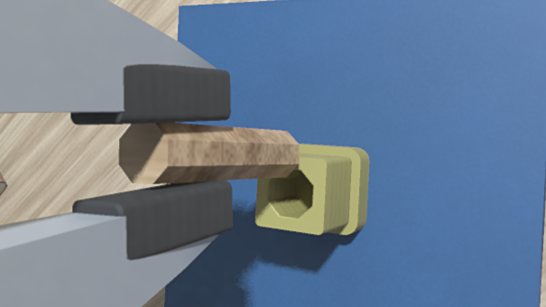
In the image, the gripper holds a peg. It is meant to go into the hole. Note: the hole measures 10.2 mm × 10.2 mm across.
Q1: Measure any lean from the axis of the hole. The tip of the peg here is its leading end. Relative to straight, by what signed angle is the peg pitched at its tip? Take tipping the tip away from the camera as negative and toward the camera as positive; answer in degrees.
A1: +2°
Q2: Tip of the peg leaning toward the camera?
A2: Yes
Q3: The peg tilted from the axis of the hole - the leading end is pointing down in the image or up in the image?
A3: down
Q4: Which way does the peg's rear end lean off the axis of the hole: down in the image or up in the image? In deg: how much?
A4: 2 degrees up
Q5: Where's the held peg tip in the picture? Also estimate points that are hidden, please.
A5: (278, 153)
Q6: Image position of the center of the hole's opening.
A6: (289, 193)
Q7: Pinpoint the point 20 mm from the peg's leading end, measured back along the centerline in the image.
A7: (229, 153)
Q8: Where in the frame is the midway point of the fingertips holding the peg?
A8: (209, 150)
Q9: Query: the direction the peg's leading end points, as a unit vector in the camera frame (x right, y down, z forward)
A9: [0.57, 0.05, 0.82]
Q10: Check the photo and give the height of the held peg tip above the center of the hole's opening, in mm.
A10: 1.8
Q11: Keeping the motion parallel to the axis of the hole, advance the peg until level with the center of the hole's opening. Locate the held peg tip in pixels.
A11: (281, 153)
